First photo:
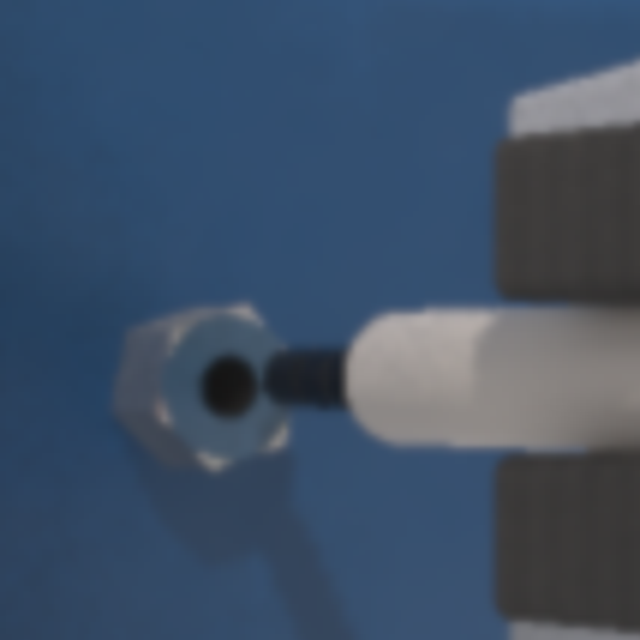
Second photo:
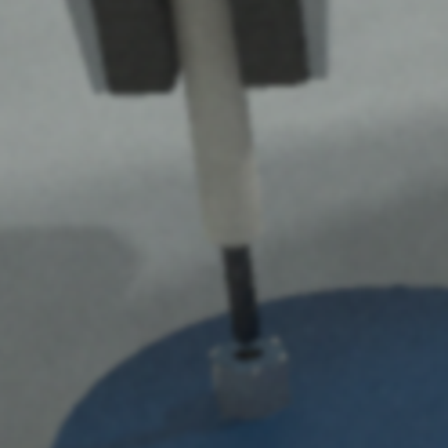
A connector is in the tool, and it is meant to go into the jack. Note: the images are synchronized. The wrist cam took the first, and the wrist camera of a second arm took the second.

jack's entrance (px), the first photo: (229, 387)
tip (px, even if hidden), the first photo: (284, 378)
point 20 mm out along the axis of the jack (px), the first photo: (395, 388)
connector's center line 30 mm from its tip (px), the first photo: (562, 378)
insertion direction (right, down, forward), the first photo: [-0.57, 0.01, 0.82]
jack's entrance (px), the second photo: (248, 354)
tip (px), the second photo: (247, 340)
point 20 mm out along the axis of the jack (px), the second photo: (228, 202)
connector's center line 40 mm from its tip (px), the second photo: (206, 14)
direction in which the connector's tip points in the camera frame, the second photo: [0.08, 0.84, 0.53]
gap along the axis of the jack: 3 mm
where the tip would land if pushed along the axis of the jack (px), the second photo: (250, 362)
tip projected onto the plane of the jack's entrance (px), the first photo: (261, 378)

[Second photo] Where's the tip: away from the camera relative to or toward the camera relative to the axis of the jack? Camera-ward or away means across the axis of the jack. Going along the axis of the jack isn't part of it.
toward

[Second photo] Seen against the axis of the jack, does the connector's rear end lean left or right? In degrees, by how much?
0°
